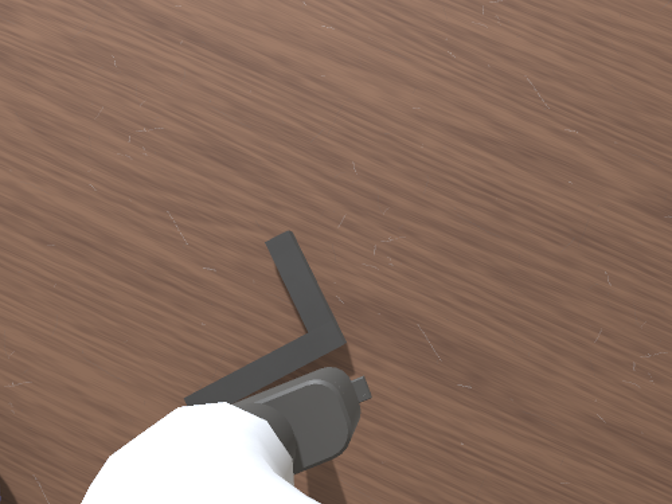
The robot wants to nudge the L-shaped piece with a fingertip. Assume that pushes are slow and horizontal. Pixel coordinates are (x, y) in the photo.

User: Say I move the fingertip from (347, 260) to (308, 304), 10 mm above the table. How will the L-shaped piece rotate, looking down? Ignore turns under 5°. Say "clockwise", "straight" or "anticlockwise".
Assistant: straight
